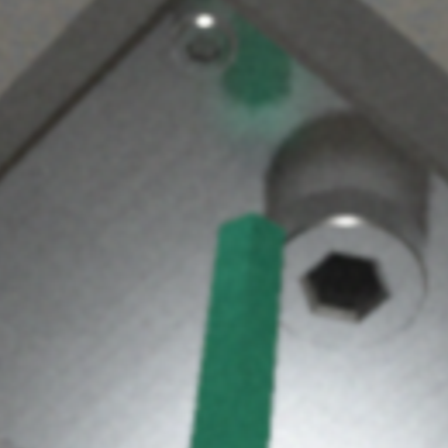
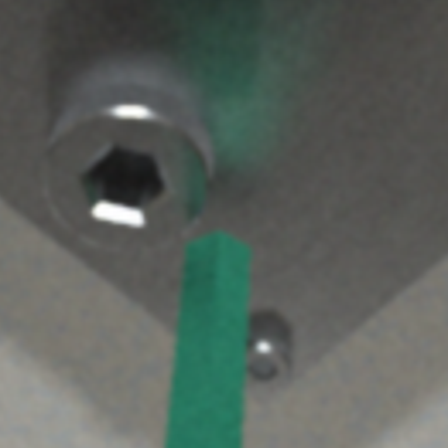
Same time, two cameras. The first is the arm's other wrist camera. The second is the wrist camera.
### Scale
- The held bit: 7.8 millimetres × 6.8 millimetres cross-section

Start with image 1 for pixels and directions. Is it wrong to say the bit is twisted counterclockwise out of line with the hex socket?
Yes
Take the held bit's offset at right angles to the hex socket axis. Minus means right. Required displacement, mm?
-9.8 mm
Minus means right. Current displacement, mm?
9.8 mm
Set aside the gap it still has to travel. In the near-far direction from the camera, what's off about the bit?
It's too near the camera.
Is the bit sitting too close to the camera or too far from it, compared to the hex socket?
Too close
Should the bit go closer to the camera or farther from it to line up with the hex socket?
Farther
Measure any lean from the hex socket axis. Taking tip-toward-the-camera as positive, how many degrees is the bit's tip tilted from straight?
-2 degrees
